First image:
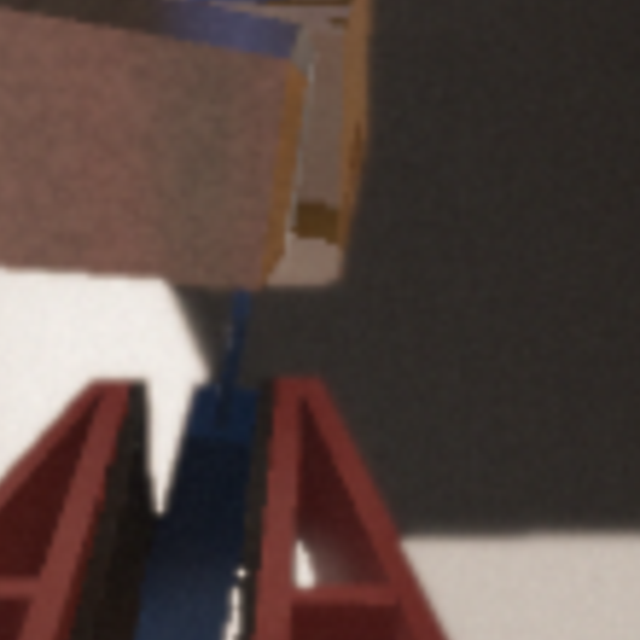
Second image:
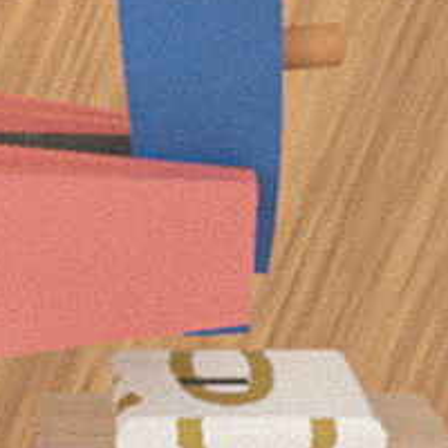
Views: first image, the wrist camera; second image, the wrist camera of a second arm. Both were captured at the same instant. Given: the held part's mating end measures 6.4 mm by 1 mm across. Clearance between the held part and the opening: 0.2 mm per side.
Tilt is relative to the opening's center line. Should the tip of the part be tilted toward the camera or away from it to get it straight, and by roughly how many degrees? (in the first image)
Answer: Toward the camera, 5°
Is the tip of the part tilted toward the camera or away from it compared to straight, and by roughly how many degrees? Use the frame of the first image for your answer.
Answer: Away from the camera, 5°
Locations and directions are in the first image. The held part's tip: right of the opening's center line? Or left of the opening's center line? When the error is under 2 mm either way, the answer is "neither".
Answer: neither
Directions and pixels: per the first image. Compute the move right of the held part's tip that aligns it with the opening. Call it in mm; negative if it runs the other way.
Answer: 0
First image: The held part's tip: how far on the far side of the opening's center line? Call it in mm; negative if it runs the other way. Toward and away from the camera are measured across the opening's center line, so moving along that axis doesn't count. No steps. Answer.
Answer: 0
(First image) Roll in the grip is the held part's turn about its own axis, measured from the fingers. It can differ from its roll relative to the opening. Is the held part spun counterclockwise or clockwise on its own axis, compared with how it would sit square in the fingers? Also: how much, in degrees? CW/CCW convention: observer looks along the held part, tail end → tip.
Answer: 0°
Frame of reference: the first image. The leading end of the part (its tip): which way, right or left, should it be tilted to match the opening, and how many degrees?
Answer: Left, 11°
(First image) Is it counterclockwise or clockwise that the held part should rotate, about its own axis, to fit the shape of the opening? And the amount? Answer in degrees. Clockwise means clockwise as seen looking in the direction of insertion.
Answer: Counterclockwise, 4°
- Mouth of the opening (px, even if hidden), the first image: [242, 229]
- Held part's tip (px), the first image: [243, 301]
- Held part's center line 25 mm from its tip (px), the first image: [183, 614]
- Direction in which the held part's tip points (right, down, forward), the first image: [0.19, -0.90, -0.39]
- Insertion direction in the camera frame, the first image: [0.00, -0.88, -0.48]
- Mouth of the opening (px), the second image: [214, 381]
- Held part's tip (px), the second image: [216, 332]
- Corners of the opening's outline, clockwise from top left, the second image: [178, 377], [247, 377], [250, 385], [180, 385]
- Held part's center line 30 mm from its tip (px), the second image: [200, 40]
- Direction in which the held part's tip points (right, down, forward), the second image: [0.11, 0.90, 0.42]
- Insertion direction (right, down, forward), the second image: [0.00, 0.97, 0.25]
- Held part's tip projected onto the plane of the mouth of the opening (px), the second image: [214, 381]
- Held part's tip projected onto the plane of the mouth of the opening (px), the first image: [242, 229]
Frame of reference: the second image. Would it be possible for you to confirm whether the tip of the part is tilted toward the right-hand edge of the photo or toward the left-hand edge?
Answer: It is tilted toward the right-hand edge.
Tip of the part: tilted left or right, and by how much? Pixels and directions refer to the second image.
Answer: Right by 4°
